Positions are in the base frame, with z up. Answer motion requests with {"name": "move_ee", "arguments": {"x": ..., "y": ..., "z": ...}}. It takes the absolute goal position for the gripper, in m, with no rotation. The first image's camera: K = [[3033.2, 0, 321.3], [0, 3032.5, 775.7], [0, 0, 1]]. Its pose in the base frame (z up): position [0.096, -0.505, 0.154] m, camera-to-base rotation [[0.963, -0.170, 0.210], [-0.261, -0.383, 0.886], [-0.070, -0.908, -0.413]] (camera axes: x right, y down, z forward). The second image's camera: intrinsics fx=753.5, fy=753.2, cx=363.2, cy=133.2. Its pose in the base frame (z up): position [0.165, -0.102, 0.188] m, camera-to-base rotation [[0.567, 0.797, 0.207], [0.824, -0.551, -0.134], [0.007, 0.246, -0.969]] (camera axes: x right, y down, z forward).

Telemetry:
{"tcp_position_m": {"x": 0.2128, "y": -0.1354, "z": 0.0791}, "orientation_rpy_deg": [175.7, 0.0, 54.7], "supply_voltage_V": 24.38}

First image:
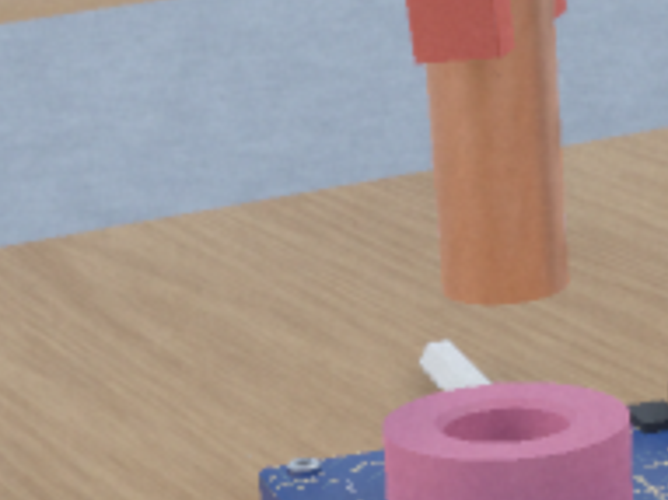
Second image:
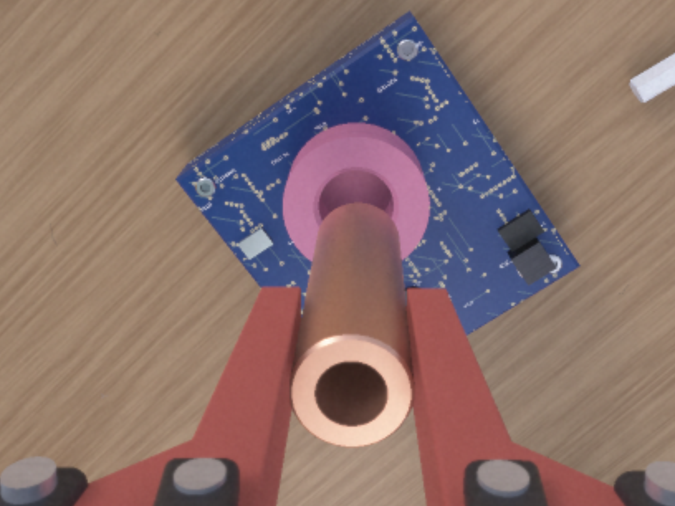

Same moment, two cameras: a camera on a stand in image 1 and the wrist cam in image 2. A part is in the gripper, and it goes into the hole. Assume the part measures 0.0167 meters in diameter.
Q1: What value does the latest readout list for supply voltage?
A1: 24.38 V
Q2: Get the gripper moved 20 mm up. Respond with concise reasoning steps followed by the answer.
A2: Now at {"x": 0.2128, "y": -0.1354, "z": 0.0791}
Move by {"x": 0.0000, "y": 0.0000, "z": 0.0200}
x: 0.2128 + 0.0000 = 0.2128
y: -0.1354 + 0.0000 = -0.1354
z: 0.0791 + 0.0200 = 0.0991
=> {"name": "move_ee", "arguments": {"x": 0.2128, "y": -0.1354, "z": 0.0991}}
